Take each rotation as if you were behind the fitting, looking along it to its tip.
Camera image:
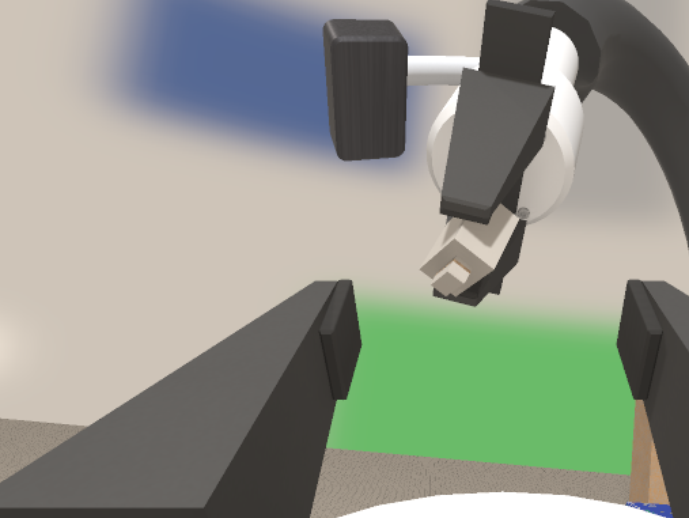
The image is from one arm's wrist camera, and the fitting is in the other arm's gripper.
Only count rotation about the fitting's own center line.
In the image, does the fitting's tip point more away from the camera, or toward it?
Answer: toward

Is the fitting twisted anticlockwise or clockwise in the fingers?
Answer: anticlockwise
